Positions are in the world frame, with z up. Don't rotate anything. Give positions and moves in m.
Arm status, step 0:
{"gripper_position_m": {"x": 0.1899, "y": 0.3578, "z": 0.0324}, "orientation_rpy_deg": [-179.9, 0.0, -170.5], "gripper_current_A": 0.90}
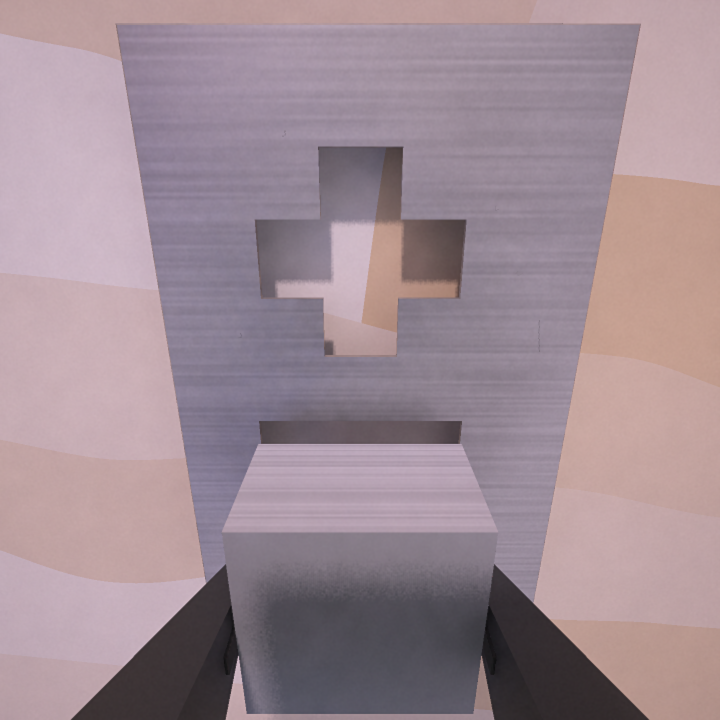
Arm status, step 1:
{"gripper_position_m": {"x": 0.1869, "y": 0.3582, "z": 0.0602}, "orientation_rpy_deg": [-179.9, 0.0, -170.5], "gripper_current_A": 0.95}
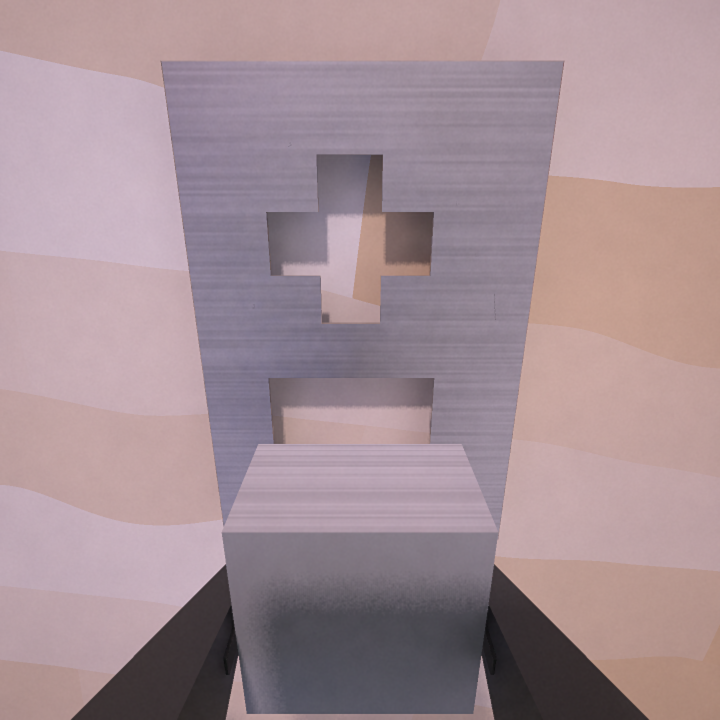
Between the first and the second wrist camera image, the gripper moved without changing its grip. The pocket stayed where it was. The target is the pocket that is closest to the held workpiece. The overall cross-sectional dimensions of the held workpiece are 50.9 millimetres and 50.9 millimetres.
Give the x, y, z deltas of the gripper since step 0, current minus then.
{"x": -0.0030, "y": 0.0004, "z": 0.0278}
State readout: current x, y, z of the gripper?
{"x": 0.1869, "y": 0.3582, "z": 0.0602}
